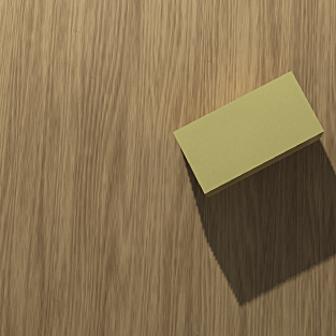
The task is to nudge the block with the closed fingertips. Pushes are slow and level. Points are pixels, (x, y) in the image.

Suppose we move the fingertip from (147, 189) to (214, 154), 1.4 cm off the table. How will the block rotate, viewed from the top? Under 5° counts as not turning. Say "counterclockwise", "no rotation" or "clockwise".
no rotation

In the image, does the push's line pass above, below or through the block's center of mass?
Through it

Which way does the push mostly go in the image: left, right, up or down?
right
